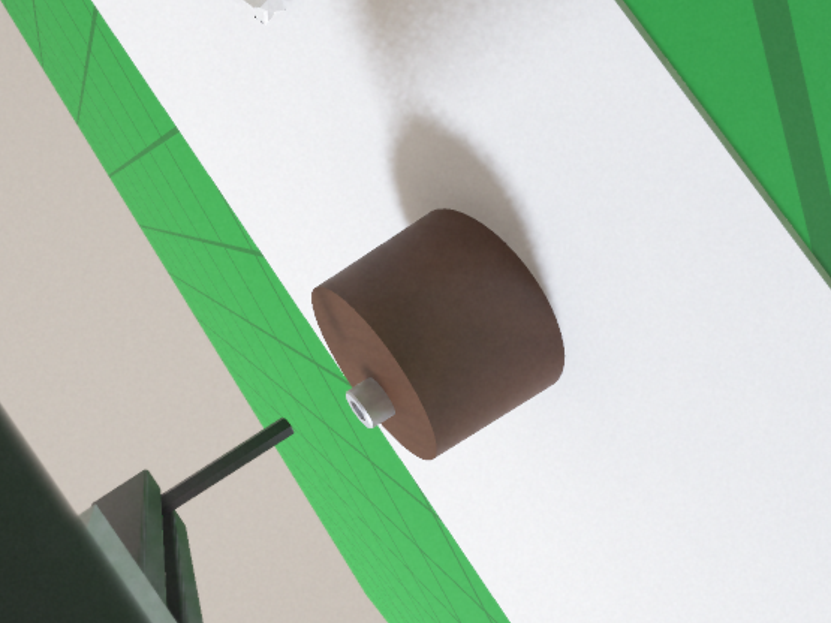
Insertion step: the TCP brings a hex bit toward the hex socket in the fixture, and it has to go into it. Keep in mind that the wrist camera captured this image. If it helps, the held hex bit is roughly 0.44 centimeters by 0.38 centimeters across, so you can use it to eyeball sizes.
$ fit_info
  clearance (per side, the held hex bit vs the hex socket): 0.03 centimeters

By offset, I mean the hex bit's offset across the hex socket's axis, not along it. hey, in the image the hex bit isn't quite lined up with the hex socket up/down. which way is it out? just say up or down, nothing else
up
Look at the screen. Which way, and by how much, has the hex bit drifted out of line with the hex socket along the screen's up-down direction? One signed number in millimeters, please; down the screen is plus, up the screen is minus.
-5.1 mm
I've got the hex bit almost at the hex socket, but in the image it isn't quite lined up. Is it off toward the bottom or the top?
top
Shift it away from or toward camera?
Toward
